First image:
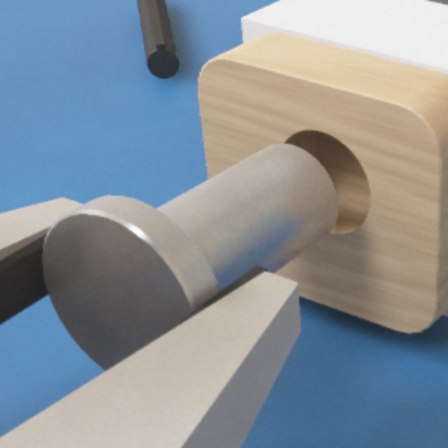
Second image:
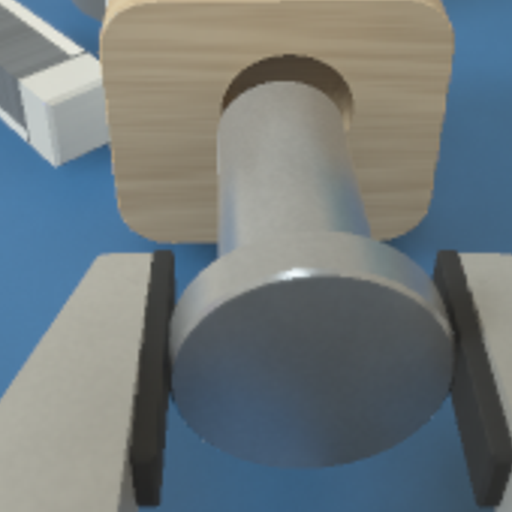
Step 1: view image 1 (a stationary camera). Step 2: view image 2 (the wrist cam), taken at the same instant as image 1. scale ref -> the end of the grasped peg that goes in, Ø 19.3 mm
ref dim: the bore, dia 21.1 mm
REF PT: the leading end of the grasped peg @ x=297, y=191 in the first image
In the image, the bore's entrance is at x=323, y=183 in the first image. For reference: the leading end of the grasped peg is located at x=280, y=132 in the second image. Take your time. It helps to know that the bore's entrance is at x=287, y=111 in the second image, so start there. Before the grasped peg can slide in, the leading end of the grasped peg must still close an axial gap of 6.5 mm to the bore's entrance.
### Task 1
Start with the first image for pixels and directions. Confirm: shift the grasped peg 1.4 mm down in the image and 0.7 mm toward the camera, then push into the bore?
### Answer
No. Swing the grasped peg's back end 3° away from the camera, pivoting on its tip. Then make that move, and guide it straight in.
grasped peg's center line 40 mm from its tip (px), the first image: x=152, y=283
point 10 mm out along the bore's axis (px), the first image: x=292, y=204
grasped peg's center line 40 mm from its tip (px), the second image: x=305, y=326
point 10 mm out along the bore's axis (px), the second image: x=290, y=149
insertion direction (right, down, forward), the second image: [-0.01, -0.58, 0.82]
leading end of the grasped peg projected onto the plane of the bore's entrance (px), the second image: x=278, y=108
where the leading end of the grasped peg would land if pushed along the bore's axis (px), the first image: x=317, y=178

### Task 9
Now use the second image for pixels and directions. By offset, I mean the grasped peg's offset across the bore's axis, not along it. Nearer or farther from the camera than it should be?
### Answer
nearer
